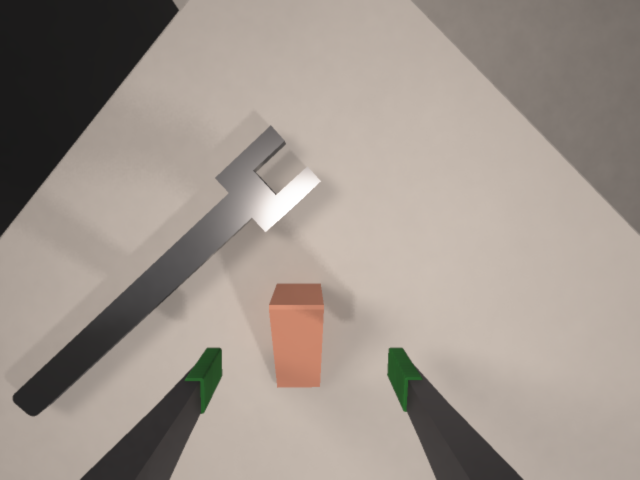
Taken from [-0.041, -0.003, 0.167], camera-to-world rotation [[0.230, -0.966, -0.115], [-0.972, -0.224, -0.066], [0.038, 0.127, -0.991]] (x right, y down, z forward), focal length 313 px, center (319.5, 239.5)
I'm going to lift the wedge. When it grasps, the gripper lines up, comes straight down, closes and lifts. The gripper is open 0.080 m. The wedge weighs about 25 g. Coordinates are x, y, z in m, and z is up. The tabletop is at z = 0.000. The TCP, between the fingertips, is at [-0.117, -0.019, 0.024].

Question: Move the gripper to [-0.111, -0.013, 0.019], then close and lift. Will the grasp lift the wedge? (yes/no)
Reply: yes

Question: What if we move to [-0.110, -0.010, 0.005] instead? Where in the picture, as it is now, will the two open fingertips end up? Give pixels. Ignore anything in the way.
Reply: [218, 327] and [366, 327]

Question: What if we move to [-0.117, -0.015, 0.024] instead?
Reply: [213, 360] and [379, 360]
